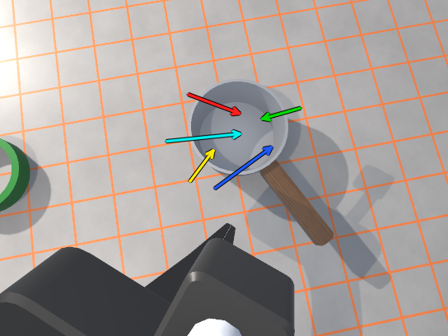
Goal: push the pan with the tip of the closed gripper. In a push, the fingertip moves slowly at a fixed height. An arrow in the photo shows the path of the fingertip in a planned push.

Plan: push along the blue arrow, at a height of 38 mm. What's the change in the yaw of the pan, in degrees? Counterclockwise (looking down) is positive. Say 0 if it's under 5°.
35
